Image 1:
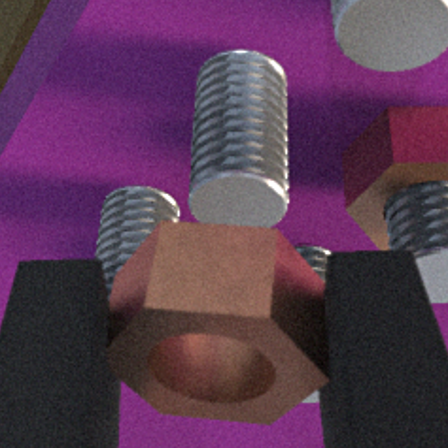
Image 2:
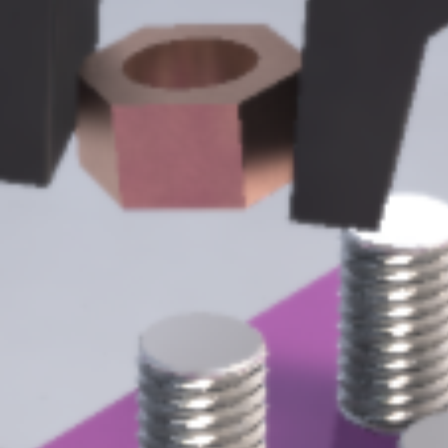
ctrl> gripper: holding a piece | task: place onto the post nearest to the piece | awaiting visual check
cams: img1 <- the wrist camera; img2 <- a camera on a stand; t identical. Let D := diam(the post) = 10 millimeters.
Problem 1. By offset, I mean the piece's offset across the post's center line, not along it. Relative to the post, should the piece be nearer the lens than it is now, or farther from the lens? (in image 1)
Farther

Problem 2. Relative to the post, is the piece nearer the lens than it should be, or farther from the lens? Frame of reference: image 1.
Nearer

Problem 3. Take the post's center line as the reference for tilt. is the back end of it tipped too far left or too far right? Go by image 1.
left

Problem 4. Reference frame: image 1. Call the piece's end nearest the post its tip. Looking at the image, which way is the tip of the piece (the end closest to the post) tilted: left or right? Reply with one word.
right

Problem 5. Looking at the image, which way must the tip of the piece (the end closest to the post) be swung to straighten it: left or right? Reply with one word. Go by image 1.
left

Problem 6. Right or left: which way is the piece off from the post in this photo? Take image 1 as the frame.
It's off to the left.
